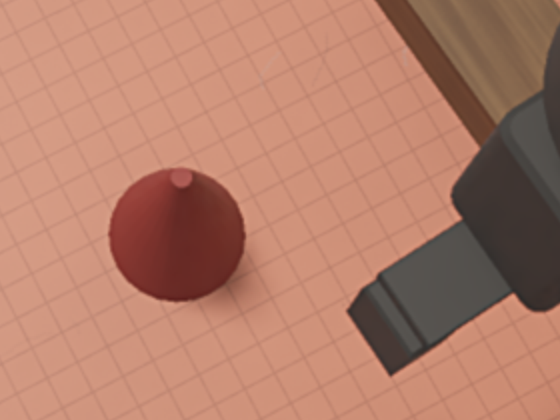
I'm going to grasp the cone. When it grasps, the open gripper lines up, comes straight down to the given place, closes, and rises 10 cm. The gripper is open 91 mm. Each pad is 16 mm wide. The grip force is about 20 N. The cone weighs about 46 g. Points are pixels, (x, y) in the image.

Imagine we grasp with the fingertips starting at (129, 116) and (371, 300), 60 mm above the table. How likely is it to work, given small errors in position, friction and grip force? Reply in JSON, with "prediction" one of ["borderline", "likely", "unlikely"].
{"prediction": "borderline"}
